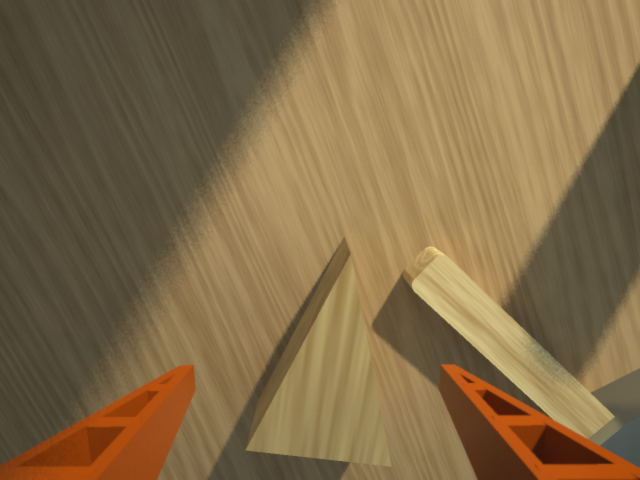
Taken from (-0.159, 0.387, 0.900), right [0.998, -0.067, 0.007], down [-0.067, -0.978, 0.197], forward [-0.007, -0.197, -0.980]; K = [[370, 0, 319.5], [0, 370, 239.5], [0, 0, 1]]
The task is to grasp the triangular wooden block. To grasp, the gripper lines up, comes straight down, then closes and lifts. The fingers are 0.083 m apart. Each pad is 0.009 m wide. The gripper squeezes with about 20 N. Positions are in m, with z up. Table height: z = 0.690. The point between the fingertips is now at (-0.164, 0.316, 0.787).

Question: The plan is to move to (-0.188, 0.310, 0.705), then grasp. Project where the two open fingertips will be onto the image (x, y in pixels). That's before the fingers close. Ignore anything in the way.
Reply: (199, 308) and (348, 308)

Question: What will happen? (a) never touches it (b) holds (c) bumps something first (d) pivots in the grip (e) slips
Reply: c

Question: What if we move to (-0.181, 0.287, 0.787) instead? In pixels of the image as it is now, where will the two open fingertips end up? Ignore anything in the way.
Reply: (155, 455) and (390, 454)

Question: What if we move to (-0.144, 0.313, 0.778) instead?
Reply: (257, 369) and (485, 369)

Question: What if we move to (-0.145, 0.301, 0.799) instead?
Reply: (246, 440) and (510, 439)
